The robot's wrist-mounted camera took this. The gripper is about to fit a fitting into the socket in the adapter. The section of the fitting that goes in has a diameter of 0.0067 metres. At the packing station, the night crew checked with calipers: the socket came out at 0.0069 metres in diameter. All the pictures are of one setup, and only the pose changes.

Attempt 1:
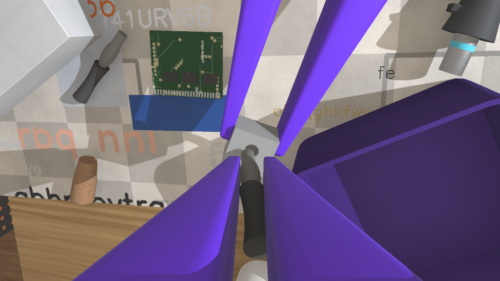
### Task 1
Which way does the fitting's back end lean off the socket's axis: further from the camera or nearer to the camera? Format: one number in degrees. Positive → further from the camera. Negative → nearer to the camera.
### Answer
6
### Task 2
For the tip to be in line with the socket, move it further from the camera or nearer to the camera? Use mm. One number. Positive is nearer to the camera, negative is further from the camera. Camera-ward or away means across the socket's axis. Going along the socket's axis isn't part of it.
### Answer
0.1
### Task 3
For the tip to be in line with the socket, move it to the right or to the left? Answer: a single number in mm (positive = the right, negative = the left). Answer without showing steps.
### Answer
1.8
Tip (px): [247, 154]
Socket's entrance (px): [251, 151]
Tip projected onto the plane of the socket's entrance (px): [247, 151]

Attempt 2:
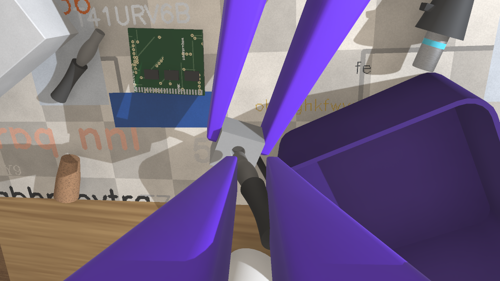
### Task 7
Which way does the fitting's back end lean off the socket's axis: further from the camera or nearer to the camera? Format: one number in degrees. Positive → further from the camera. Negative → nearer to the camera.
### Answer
-2
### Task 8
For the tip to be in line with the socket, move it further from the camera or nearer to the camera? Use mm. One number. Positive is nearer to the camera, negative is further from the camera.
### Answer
-2.8
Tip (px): [238, 157]
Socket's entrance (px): [237, 152]
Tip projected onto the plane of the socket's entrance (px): [237, 147]
